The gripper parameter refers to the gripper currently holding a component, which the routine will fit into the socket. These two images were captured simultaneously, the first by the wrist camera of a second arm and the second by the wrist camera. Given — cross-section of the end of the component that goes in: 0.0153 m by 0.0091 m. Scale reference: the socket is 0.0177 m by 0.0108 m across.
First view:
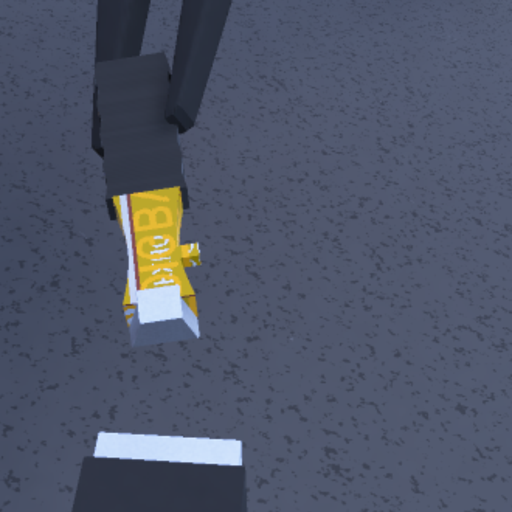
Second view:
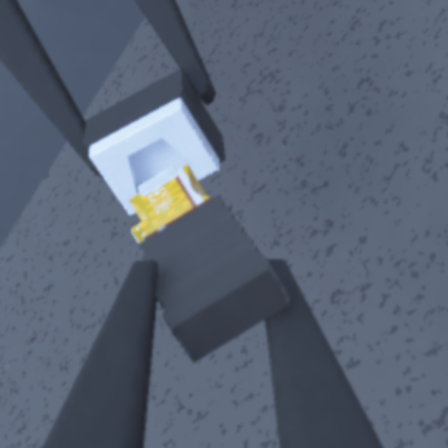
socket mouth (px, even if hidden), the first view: [173, 464]
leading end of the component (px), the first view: [163, 331]
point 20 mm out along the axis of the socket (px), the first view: [185, 387]
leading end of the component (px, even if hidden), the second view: [164, 191]
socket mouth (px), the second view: [154, 163]
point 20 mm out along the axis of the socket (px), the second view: [154, 198]
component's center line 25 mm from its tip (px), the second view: [179, 219]
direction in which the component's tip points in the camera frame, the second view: [-0.16, -0.21, 0.96]
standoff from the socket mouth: 30.8 mm
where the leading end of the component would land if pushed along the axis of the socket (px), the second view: [164, 137]
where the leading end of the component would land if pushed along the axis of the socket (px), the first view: [142, 448]
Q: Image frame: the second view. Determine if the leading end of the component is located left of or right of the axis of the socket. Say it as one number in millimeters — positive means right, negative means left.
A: 2.4
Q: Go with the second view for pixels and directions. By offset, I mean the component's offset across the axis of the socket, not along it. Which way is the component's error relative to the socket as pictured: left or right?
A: Right
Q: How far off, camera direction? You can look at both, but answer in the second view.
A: 7.4 mm too close to the camera.
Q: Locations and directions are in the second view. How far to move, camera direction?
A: 7.4 mm away from the camera.
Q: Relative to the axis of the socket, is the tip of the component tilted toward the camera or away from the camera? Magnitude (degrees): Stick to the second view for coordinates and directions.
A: away, 13 degrees
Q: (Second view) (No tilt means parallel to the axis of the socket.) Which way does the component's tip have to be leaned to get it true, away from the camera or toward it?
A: Toward
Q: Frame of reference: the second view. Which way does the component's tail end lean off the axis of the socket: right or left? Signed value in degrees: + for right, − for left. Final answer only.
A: 7
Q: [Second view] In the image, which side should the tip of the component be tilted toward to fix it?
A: Right
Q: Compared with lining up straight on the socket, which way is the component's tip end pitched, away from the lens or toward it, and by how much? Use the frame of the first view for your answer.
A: Away from the lens, 6°
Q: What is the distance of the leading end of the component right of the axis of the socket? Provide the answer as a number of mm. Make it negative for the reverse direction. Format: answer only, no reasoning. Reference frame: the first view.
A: -6.7
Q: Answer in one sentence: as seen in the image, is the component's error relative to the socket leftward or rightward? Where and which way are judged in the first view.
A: Its error is leftward.
